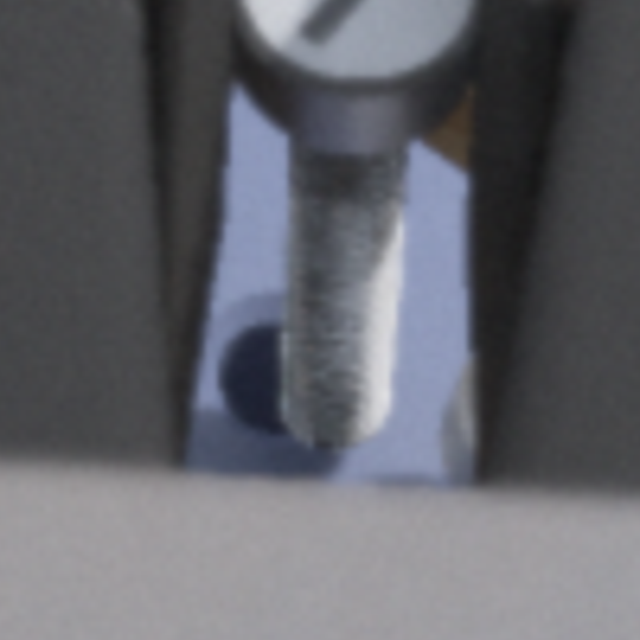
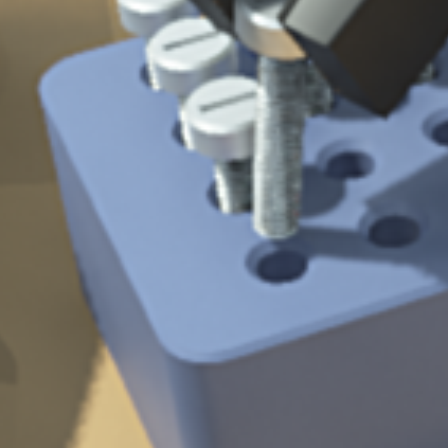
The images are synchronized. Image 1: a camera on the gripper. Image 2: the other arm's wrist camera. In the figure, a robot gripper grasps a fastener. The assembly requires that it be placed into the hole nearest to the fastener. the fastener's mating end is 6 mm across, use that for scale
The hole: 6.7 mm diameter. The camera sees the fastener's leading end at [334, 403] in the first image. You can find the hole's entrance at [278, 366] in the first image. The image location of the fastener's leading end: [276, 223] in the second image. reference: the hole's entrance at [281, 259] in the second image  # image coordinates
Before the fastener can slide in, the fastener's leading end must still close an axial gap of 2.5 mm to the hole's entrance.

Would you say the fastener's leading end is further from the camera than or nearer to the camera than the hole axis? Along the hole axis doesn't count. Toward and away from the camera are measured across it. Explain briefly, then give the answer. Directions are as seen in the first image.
The first image: bottom at [334, 403], hole at [278, 366]
The second image: bottom at [276, 223], hole at [281, 259]
Let g be the gap along the axis, d the offset away from the first image's camera, and s the offset to the right in the first image
s ≈ 3.6 mm
In the first image it looks -0.7 mm out along the axis: 0.5 g + 0.87 d - 0.02 s = -0.7
In the second image it looks 4.6 mm out along the axis: 0.76 g - 0.34 d + 0.55 s = 4.6
Solving: g = 2.5 mm, d = -2.2 mm
Final answer: nearer
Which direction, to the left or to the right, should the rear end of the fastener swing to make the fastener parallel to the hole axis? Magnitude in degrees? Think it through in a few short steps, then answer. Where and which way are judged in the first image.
Bottom at [334, 403]
30 mm back along its center line: [353, 78]
If it were straight, that would be at [458, 88]
The difference has a component of 101.9 px to the left
At about 21.49 px/mm, that's 101.9 / 21.49 = 4.7 mm
Its rear end leans asin(4.7 / 30) = 9° that way, so its bottom points to the right
Final answer: right, 9°
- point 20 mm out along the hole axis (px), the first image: [349, 170]
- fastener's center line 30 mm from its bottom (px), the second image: [283, 41]
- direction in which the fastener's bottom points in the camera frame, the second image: [-0.03, 0.72, 0.70]
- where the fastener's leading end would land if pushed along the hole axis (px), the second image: [278, 238]
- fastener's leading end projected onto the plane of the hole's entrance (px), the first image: [325, 425]
